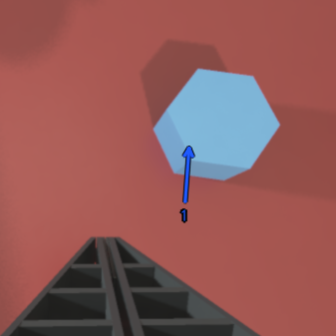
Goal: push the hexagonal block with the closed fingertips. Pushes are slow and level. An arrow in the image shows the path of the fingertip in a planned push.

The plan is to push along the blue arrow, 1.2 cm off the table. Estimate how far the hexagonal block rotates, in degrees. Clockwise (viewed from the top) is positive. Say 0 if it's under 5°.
13
